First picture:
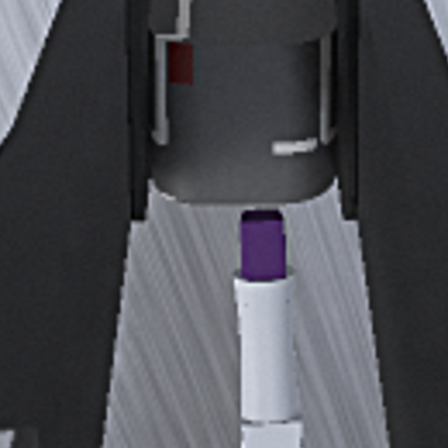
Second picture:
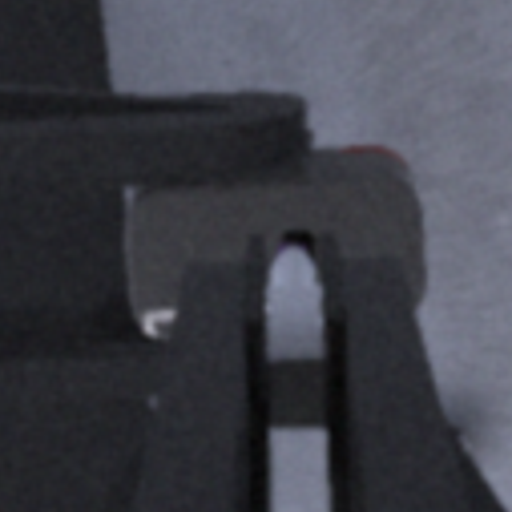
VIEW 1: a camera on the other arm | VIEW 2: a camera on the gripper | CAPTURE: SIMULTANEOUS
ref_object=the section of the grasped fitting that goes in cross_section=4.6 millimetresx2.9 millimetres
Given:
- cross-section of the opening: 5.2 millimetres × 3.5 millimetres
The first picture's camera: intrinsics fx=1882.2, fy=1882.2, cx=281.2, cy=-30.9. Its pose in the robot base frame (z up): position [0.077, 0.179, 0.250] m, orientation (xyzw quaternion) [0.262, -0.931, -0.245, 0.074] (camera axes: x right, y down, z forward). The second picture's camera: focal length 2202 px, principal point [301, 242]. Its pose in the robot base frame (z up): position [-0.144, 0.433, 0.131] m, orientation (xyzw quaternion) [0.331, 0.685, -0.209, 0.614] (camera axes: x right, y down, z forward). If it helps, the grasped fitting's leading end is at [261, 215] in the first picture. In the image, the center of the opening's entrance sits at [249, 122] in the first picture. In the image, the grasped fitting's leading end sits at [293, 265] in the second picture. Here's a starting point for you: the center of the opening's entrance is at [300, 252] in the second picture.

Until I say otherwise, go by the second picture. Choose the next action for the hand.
Tilt the grasped fitting's tail end 2 degrees down in the image, pivoting on its leading end. Roll it 2 degrees counterclockwise, as seen from its tail end. Move the grasped fitting 0.8 mm right and 1.1 mm down in the image. Then slide it straight in.
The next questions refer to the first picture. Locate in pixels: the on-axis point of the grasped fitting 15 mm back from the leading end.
[267, 344]
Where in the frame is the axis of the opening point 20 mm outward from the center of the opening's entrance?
[250, 299]
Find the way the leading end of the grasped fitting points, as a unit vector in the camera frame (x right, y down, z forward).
[-0.04, -0.94, -0.34]
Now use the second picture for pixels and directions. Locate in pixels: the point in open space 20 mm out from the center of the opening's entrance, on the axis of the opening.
[302, 301]
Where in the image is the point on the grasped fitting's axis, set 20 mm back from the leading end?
[294, 310]
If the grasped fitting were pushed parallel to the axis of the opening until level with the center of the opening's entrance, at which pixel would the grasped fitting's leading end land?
[292, 242]
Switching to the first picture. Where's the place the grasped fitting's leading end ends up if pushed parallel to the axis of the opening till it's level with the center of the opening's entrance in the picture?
[261, 125]
